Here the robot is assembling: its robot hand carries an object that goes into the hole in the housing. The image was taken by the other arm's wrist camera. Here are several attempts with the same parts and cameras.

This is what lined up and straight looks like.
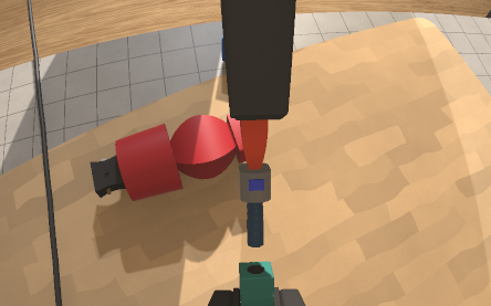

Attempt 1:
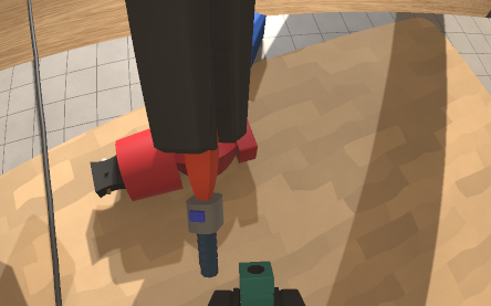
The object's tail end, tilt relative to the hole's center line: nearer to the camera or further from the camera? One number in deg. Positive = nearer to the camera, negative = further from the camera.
-2
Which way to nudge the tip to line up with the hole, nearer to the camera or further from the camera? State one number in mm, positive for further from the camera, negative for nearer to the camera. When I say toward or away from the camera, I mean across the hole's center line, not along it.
4.8
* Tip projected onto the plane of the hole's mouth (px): (210,278)
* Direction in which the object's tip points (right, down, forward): [0.02, 0.95, 0.33]

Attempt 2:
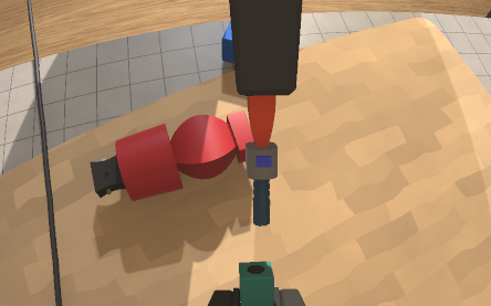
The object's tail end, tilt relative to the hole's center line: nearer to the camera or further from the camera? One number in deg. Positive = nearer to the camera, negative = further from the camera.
0
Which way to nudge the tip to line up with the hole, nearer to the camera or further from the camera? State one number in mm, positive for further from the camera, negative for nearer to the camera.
-2.9
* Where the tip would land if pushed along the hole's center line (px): (261,265)
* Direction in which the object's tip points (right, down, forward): [0.01, 0.93, 0.37]
